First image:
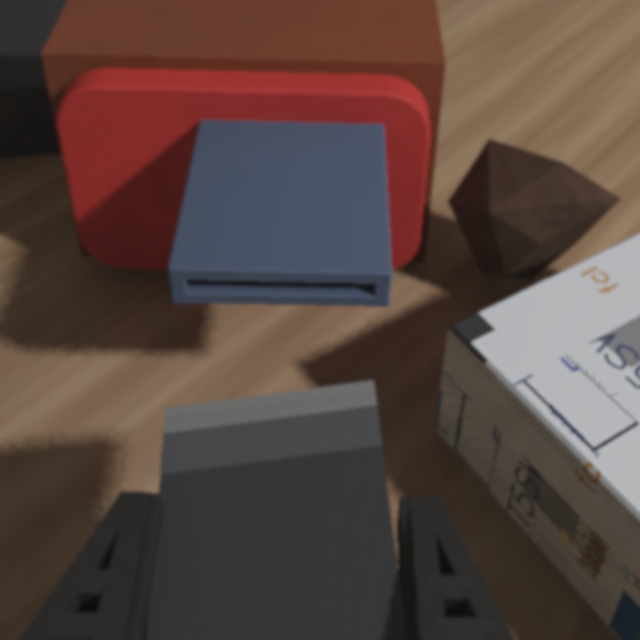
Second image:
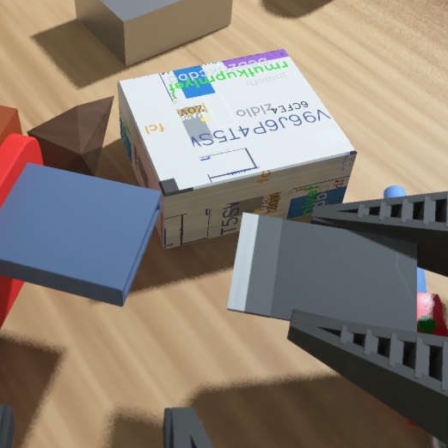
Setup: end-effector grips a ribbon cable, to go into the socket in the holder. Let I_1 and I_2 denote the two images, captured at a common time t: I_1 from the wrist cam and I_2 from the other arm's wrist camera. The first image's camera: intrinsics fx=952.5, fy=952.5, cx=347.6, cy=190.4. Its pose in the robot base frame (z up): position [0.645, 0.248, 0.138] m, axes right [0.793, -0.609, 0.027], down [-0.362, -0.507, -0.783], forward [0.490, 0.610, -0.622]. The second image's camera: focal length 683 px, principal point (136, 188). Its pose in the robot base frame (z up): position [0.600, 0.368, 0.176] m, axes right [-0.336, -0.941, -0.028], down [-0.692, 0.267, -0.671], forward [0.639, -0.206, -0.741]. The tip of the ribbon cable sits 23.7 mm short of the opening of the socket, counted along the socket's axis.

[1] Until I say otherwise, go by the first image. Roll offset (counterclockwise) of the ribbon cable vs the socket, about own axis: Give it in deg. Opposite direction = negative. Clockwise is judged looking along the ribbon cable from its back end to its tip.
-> 8
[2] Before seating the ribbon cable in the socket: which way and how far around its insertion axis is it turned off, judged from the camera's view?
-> counterclockwise 8°
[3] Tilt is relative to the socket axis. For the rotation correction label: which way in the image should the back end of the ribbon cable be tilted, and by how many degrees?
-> Left, 5°
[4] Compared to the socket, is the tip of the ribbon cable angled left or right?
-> Left.
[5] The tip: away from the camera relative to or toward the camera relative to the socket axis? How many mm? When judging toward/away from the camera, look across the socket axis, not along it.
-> Toward, 3.8 mm
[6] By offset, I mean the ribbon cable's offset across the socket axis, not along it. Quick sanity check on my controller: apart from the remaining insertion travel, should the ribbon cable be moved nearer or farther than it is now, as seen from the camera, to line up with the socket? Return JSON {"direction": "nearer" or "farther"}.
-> {"direction": "farther"}
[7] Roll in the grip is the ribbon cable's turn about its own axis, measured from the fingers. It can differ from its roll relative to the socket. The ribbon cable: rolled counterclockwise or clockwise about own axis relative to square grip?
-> Counterclockwise
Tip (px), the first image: (270, 396)
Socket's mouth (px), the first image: (280, 289)
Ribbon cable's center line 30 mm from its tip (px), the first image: (275, 625)
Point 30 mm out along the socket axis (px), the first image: (267, 456)
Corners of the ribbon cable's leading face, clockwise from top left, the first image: (165, 407), (373, 380), (373, 385), (167, 413)
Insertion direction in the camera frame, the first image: [0.00, -0.62, 0.78]
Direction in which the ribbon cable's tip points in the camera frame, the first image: [-0.08, -0.63, 0.78]
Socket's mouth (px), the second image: (143, 246)
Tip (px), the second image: (235, 259)
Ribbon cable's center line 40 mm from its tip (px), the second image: (405, 288)
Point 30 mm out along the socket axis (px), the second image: (259, 274)
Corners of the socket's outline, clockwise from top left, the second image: (158, 203), (158, 209), (125, 294), (125, 288)
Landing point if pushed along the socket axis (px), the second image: (142, 237)
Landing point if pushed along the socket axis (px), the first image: (280, 270)
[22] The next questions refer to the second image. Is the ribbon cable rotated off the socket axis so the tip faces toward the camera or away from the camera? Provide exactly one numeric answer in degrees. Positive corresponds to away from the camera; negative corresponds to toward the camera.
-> -3
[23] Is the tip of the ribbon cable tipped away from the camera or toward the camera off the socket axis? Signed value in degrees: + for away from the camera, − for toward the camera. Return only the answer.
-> -3
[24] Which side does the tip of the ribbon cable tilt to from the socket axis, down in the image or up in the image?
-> Down
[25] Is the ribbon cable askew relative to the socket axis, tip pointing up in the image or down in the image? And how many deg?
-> Down, 4°
